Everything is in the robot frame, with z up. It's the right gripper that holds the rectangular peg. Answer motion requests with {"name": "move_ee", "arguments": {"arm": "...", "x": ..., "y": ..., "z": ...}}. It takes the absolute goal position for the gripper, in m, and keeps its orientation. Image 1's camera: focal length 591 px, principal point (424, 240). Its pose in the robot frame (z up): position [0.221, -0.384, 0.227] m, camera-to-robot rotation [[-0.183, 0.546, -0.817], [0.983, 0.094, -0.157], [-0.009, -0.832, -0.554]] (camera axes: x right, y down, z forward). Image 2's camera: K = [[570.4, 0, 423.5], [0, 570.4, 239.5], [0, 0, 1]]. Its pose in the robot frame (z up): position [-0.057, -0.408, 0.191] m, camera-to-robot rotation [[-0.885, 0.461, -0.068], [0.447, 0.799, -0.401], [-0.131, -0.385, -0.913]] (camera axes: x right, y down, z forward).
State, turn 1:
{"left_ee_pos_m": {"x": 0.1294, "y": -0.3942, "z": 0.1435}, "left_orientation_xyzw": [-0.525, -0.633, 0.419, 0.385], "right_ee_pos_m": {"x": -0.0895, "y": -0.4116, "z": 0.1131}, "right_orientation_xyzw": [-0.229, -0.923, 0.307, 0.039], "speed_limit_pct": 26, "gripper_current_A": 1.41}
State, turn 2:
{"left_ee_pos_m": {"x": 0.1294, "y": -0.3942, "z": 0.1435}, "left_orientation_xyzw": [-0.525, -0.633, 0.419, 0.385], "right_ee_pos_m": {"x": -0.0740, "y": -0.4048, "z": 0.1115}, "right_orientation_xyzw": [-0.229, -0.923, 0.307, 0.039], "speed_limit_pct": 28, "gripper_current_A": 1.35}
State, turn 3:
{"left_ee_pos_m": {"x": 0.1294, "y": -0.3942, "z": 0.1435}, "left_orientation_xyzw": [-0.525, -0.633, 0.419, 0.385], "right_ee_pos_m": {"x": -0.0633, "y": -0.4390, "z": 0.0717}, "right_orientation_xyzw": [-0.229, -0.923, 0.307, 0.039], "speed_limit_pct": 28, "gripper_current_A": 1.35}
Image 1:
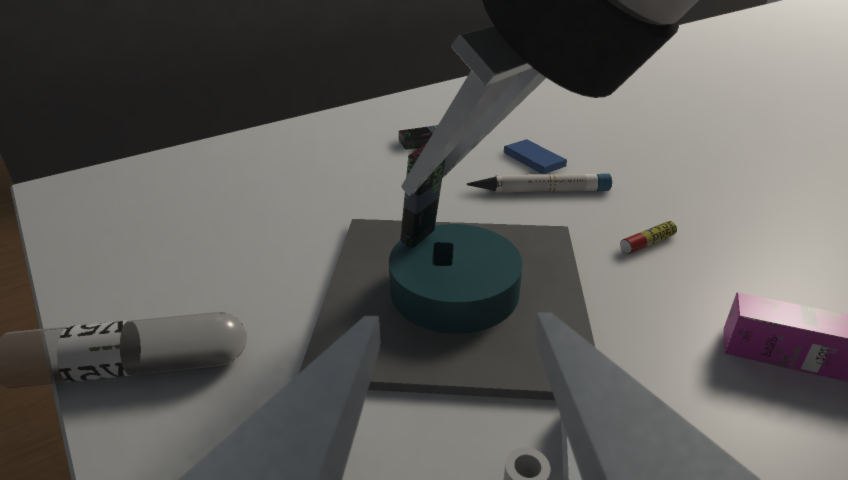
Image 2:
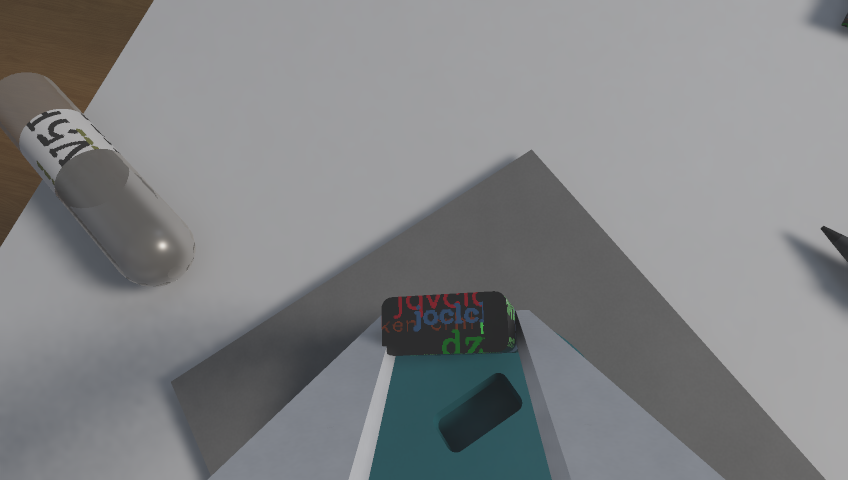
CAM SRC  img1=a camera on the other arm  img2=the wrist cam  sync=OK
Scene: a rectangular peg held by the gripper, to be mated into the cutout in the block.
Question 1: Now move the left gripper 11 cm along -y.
{"name": "move_ee", "arguments": {"arm": "left", "x": 0.1294, "y": -0.5042, "z": 0.1435}}

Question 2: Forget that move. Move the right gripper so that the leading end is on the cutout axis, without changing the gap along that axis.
{"name": "move_ee", "arguments": {"arm": "right", "x": -0.0521, "y": -0.4218, "z": 0.0717}}

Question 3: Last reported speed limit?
28%
